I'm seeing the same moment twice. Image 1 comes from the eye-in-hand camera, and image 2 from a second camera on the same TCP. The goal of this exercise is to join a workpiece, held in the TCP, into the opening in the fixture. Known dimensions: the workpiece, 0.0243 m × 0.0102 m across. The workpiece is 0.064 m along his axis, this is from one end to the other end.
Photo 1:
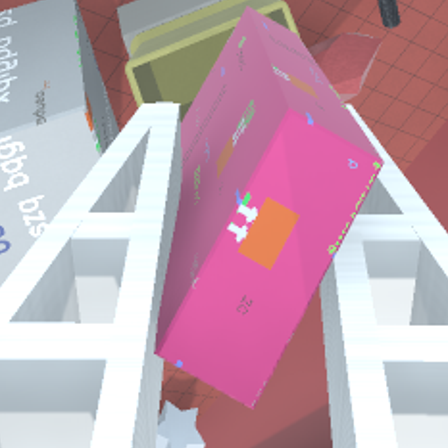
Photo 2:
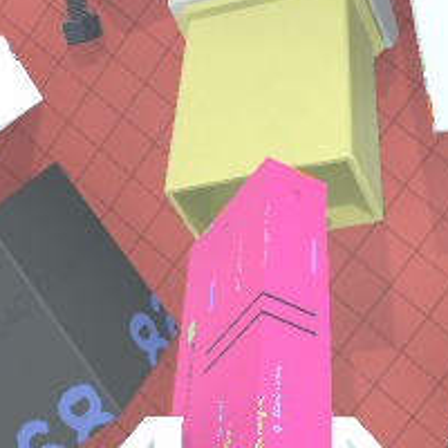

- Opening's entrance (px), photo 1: (222, 76)
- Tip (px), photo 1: (237, 80)
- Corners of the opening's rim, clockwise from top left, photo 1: (131, 68), (281, 7), (311, 85), (160, 149)
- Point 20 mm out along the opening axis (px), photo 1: (227, 95)
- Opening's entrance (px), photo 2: (273, 206)
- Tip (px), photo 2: (256, 215)
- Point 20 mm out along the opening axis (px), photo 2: (268, 330)
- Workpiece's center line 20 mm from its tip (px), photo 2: (250, 334)
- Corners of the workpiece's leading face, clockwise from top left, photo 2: (267, 154), (325, 181), (245, 271), (190, 247)
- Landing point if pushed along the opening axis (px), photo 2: (256, 203)
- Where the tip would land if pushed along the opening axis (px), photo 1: (237, 79)

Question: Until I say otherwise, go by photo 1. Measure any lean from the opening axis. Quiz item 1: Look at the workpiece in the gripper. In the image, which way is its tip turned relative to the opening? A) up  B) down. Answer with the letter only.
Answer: A

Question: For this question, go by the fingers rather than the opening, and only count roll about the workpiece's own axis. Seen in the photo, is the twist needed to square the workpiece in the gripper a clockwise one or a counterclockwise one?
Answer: It's a counterclockwise twist.

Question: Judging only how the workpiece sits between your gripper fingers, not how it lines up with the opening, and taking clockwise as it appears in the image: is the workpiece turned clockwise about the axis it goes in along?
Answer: Yes

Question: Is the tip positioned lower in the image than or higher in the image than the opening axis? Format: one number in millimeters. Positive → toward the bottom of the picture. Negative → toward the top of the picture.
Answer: 0.4

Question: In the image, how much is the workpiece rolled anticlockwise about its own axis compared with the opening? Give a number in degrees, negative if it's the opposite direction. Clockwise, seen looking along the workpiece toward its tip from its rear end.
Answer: 39

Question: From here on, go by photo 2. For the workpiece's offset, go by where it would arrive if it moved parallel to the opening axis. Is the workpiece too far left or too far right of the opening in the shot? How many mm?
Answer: Left, 2.7 mm

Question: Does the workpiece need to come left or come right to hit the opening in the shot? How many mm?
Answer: Right, 2.7 mm

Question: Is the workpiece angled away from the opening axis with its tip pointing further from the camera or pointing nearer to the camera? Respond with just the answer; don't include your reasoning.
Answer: Further

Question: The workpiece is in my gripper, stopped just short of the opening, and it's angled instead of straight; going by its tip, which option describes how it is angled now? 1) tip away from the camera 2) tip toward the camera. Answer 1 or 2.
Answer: 1
